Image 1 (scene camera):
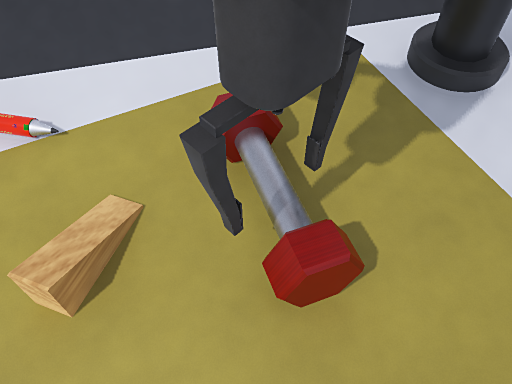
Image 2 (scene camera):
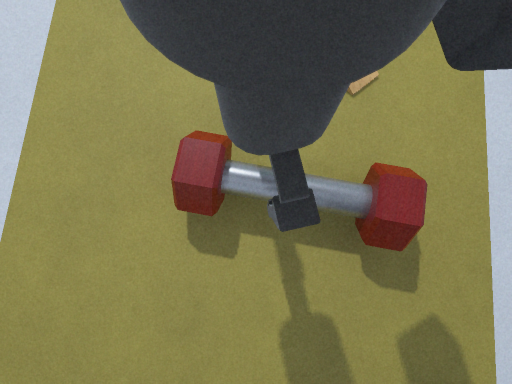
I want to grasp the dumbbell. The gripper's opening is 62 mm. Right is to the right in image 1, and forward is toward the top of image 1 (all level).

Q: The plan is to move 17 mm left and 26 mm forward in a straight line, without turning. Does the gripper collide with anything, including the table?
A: No
